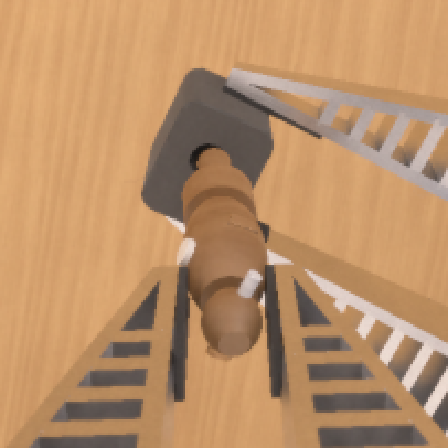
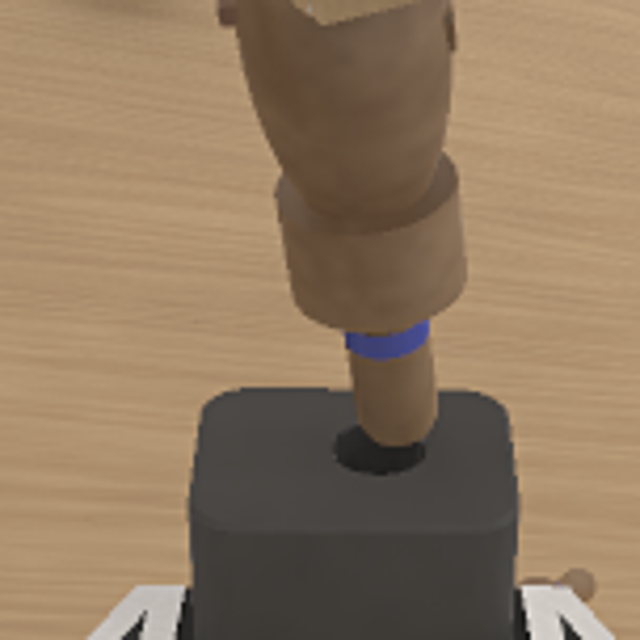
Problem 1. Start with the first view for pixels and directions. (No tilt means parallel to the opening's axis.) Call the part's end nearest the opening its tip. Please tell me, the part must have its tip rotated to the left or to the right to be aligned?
To the right.
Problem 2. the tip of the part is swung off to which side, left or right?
left
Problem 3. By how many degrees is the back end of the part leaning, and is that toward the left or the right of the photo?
3°, toward the right.
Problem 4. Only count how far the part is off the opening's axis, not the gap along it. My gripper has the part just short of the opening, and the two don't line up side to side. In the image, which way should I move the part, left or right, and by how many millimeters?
Left, 1.3 mm
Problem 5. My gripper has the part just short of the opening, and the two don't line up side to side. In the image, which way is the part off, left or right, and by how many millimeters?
Right, 1.3 mm
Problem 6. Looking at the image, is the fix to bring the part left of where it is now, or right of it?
The fix is to bring it left.
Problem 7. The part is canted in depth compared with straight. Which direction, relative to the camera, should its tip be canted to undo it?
Away from the camera
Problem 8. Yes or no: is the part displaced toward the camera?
Yes
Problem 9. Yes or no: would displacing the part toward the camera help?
No
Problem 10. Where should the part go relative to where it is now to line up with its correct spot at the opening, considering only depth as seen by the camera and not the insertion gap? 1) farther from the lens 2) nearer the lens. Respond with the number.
1
